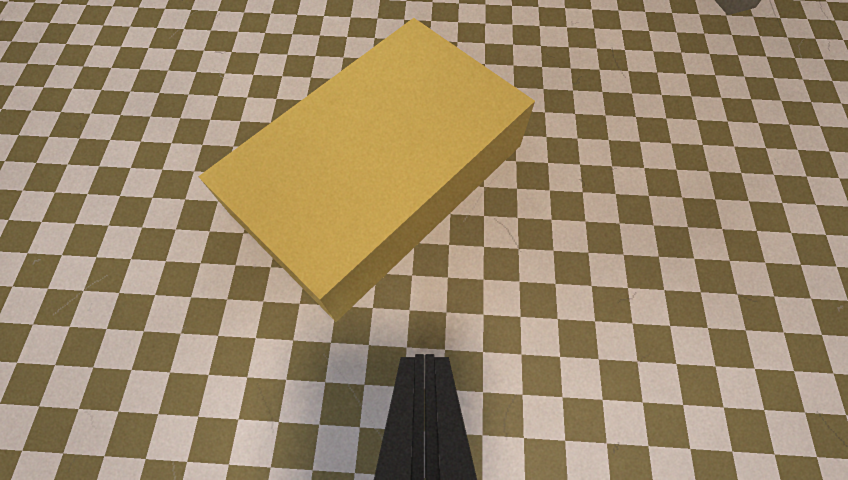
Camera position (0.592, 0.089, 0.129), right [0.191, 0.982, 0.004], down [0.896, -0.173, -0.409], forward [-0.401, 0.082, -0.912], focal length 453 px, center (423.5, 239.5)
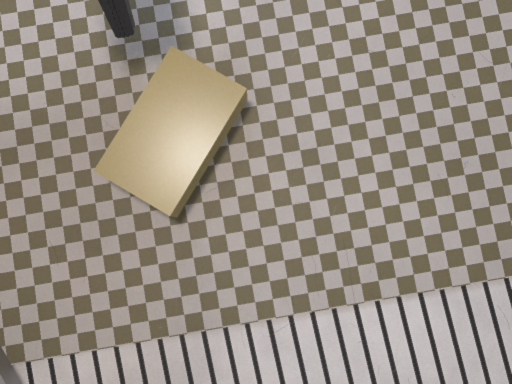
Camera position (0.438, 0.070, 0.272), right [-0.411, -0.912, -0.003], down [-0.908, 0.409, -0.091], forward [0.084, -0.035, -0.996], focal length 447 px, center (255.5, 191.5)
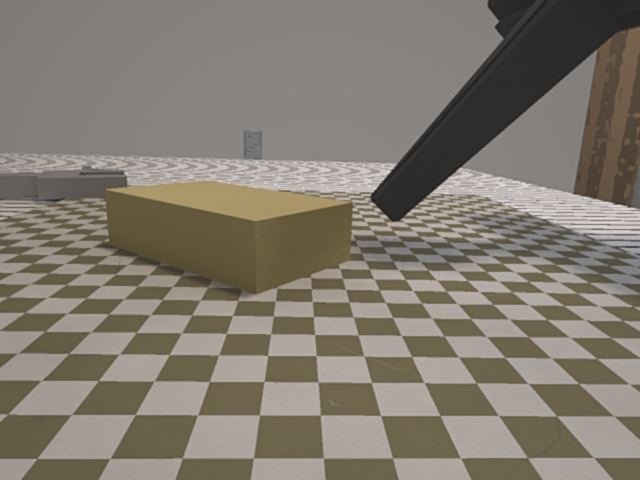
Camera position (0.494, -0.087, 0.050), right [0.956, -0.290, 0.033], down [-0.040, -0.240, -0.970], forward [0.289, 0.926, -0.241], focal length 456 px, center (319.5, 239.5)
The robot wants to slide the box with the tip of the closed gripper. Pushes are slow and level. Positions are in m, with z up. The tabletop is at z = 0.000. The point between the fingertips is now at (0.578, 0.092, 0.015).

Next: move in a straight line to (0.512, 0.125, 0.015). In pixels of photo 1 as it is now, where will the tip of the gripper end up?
(488, 137)

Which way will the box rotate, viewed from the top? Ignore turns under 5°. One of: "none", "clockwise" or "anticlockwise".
anticlockwise

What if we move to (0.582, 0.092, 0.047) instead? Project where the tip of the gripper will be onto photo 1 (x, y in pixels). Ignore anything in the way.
(429, 377)
